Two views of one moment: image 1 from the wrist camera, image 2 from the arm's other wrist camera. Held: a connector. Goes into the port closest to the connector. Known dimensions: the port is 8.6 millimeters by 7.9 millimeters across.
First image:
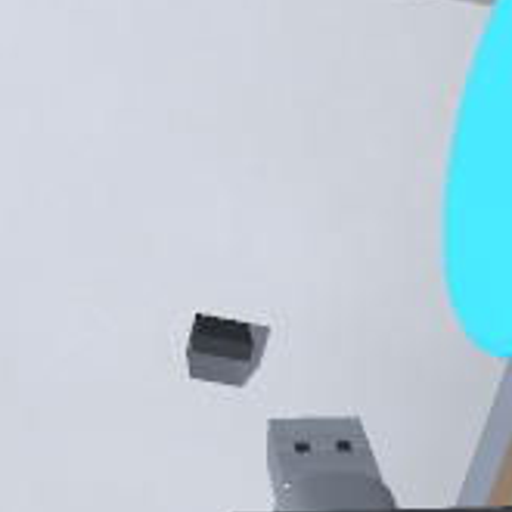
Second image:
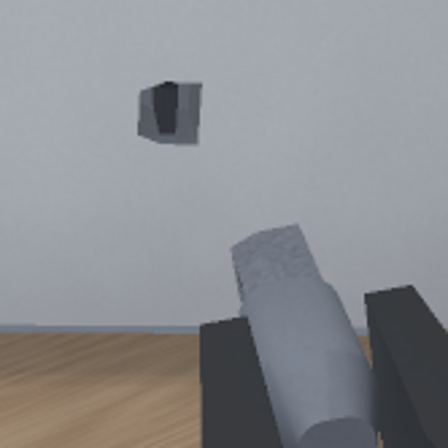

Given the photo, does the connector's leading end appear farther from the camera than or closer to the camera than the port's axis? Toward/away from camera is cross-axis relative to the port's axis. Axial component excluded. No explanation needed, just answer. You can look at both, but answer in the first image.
closer
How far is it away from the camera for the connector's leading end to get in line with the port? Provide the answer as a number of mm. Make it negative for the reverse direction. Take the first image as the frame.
5.4
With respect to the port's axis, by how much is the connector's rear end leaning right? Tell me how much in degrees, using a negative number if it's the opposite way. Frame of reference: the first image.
0
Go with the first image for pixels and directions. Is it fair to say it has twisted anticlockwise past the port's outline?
Yes
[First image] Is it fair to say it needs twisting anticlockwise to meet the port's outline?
No
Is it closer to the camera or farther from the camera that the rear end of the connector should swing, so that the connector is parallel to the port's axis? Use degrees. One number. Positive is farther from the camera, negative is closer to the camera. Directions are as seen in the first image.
1
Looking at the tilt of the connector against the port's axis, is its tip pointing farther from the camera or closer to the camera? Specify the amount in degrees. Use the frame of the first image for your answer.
1 deg farther
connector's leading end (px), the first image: [311, 453]
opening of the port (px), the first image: [224, 351]
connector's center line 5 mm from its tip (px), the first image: [319, 480]
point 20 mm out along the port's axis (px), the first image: [246, 437]
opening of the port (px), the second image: [169, 113]
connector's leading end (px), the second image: [268, 263]
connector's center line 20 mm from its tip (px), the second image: [306, 366]
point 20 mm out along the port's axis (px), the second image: [184, 180]
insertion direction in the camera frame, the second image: [-0.04, -0.44, 0.90]
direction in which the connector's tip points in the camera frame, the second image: [-0.05, -0.42, 0.90]
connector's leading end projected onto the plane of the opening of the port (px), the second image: [225, 129]
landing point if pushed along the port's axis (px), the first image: [259, 295]
